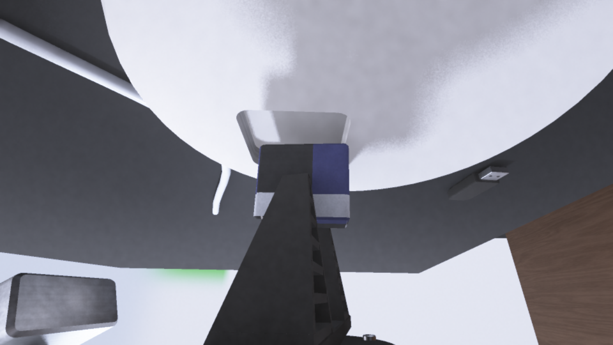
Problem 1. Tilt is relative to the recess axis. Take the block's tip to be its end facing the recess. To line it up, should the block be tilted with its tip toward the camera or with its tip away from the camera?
Tilt it 9° with its tip away from the camera.
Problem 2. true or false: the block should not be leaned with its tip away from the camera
false
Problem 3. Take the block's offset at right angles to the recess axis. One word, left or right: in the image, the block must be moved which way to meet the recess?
left
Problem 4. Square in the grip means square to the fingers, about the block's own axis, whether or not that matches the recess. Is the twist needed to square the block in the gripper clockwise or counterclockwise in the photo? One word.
counterclockwise
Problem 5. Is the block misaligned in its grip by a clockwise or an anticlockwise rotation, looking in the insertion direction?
Clockwise
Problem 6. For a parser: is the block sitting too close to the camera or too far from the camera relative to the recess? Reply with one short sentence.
It is too far from the camera.
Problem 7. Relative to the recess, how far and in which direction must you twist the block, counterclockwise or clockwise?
Twist it 6° clockwise.
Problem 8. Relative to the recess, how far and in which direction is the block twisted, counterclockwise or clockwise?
It's twisted 6° counterclockwise.
